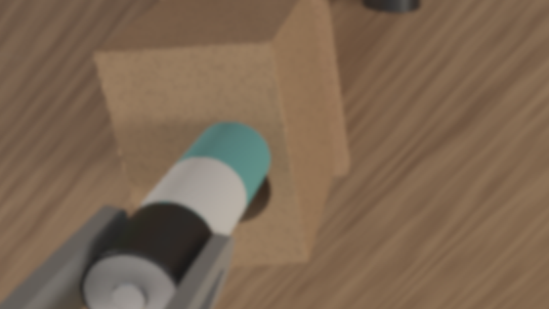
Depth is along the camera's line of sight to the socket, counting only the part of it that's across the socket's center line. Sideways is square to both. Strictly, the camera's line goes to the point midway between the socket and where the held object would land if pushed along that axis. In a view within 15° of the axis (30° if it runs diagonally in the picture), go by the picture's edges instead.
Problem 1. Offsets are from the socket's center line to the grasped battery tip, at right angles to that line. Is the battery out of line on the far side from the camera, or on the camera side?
On the camera side, 9.4 mm.
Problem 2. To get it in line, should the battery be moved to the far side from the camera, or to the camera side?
To the far side from the camera, 9.4 mm.
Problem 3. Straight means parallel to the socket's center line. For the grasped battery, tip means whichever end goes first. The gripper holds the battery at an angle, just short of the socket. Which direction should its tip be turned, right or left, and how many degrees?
Left, 3 degrees
